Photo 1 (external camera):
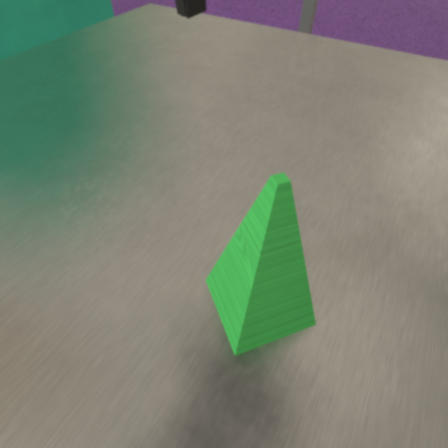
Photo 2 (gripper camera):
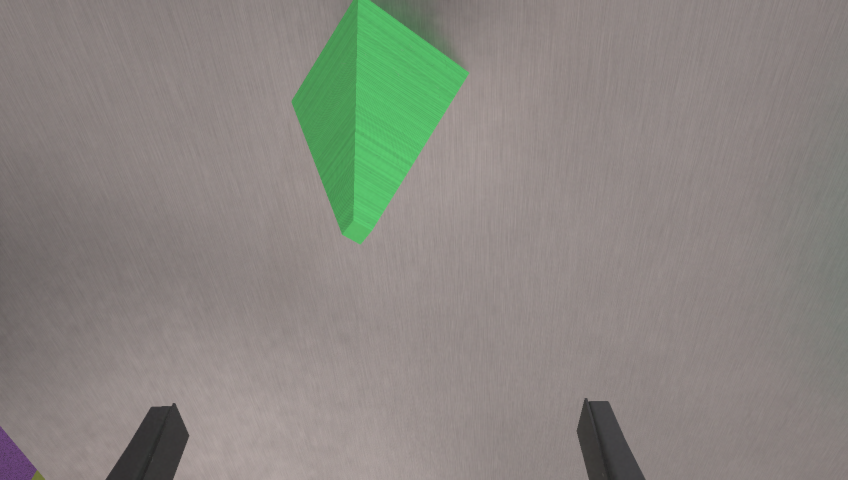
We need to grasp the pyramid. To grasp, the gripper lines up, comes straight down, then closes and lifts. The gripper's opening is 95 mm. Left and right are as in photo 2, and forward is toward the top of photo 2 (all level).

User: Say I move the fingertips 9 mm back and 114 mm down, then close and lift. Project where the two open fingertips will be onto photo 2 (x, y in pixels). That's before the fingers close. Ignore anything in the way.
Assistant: (281, 196) and (513, 193)

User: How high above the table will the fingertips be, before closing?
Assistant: 38 mm

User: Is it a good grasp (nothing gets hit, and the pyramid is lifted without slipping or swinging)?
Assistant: No.
